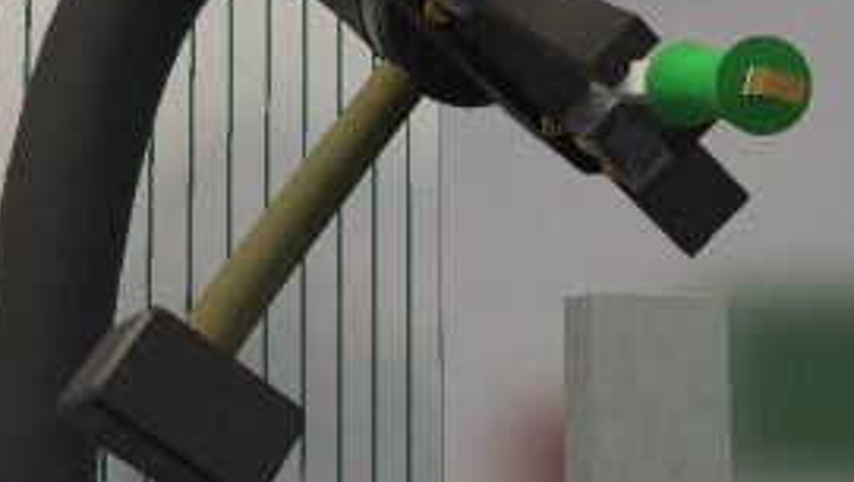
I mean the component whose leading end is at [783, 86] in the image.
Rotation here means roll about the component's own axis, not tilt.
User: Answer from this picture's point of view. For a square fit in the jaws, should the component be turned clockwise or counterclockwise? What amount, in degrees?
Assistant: 31° clockwise

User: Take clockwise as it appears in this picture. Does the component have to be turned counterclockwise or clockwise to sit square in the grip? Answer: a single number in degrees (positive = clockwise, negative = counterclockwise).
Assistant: +31

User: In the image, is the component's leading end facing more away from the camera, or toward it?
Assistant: toward
